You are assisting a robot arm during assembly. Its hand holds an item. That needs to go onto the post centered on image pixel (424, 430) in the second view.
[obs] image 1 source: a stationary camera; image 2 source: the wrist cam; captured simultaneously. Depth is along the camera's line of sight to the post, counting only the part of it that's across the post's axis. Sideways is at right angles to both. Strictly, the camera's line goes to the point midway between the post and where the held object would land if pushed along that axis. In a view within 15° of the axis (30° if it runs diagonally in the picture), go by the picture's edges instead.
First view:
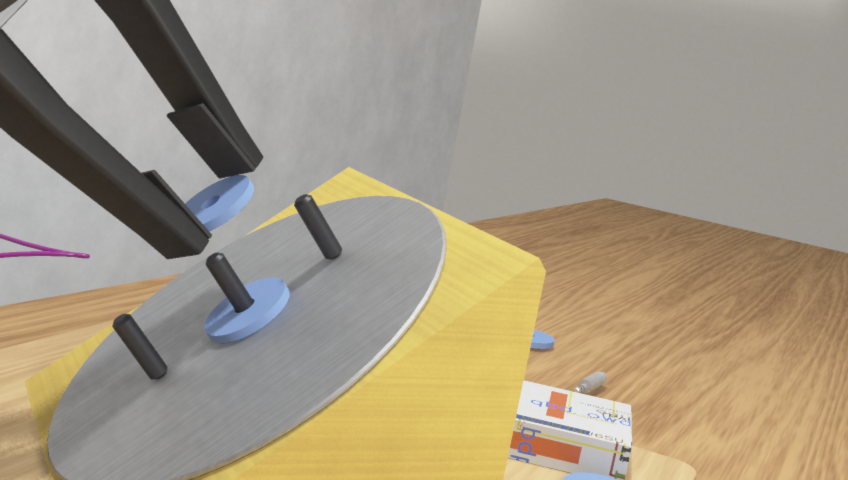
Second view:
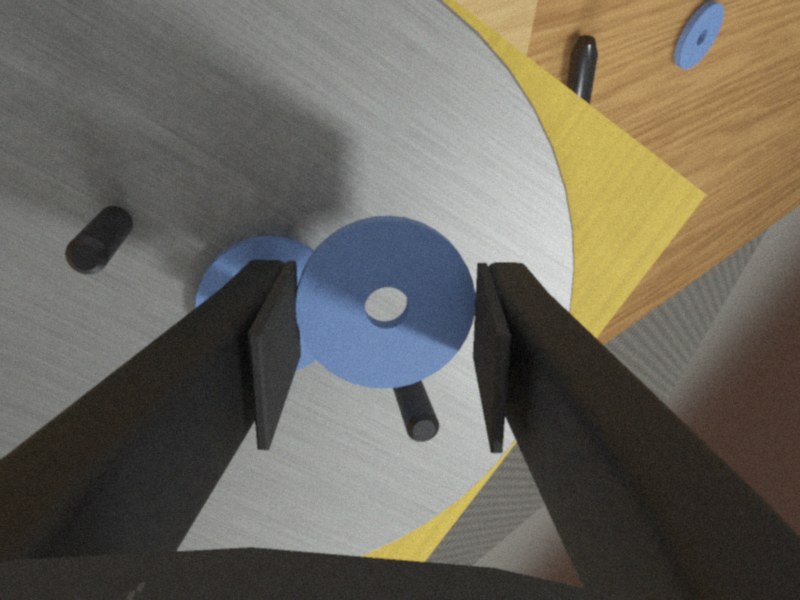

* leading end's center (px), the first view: (215, 210)
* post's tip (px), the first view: (301, 198)
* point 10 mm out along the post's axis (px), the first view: (289, 177)
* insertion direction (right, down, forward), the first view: [0.43, 0.80, 0.42]
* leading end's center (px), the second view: (385, 300)
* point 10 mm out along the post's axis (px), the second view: (432, 453)
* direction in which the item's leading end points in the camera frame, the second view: [-0.11, -0.36, 0.93]
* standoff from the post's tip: 0.72 cm
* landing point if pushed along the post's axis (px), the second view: (380, 289)
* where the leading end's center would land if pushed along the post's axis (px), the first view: (224, 224)

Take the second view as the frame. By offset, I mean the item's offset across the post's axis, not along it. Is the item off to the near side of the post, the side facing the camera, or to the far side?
near
